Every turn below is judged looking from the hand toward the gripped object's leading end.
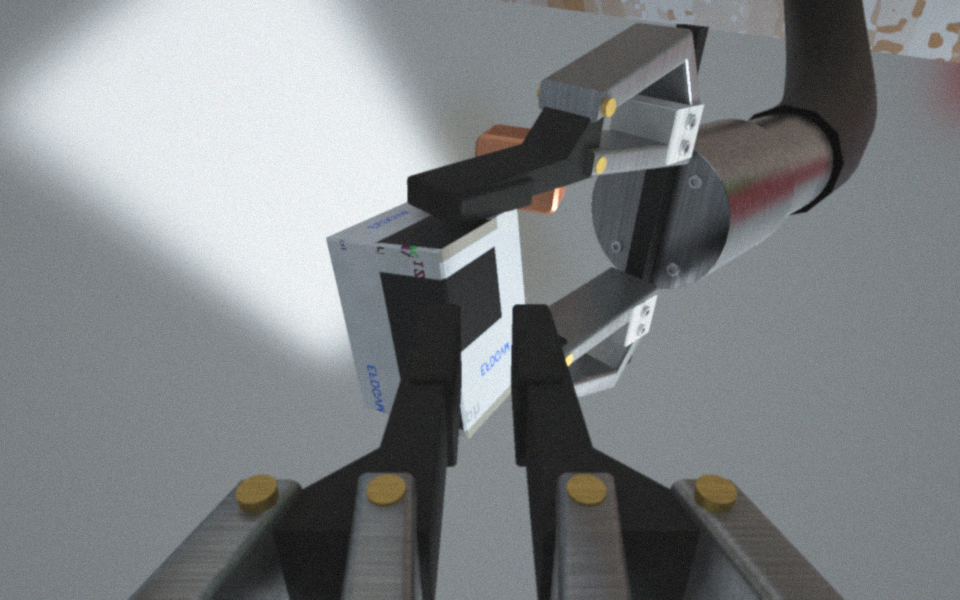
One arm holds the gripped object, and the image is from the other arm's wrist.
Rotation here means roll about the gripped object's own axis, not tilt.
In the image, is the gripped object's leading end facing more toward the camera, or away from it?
Toward
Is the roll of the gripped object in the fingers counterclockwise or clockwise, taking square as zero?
Clockwise
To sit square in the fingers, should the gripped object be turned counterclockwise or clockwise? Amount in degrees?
Counterclockwise, 11°
